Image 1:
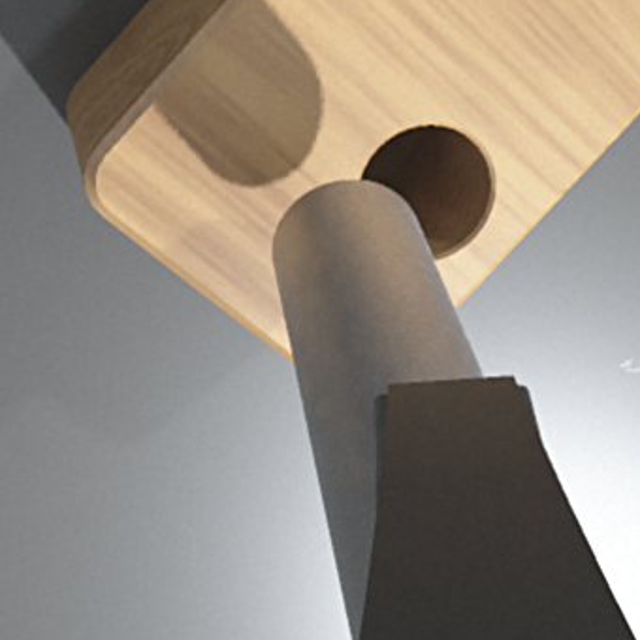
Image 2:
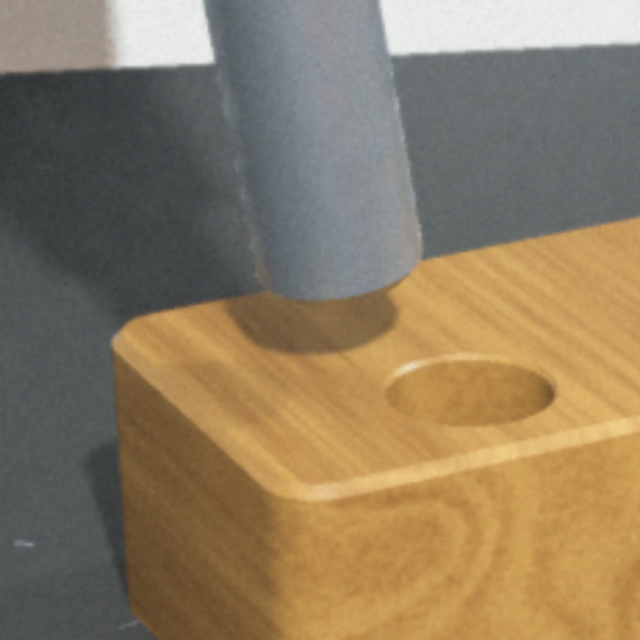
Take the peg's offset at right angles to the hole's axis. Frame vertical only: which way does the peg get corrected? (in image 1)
Toward the top
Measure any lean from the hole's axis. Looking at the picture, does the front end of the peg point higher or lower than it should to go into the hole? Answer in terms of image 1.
higher
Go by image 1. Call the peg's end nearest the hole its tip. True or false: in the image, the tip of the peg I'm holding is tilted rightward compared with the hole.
True
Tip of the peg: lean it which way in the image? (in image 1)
Left
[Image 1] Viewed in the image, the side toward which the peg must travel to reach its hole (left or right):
Right
